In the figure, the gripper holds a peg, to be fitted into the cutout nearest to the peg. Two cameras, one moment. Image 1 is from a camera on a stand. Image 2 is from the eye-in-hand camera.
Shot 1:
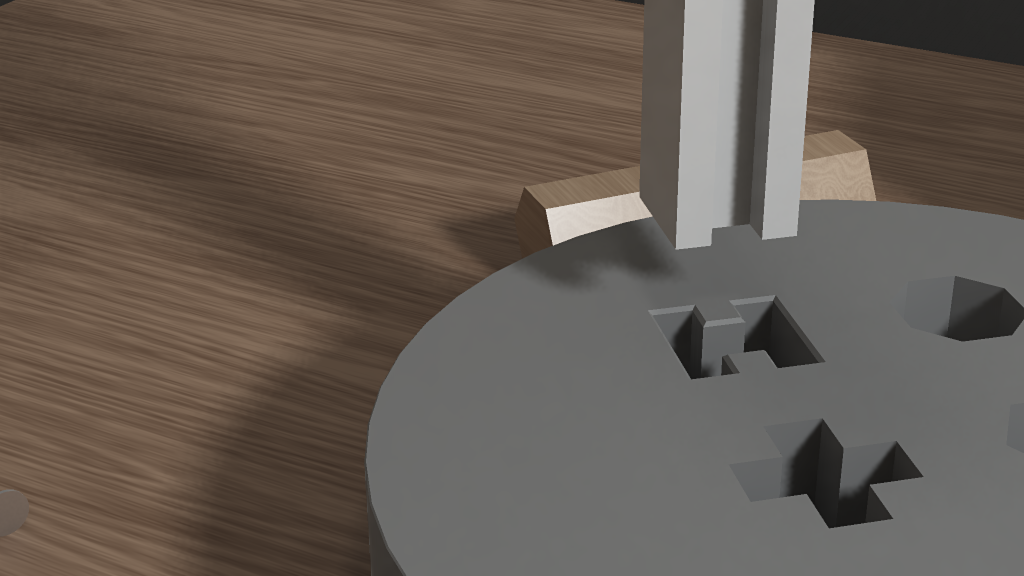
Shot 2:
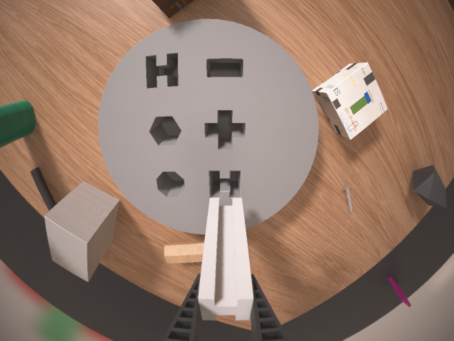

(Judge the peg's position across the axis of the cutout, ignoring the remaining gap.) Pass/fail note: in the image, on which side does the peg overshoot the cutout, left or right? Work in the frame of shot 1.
Left
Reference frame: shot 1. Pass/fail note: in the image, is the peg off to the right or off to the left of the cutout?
Off to the left
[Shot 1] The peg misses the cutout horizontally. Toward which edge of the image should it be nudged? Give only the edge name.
right
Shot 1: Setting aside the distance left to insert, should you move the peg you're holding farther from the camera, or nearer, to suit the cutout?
Nearer
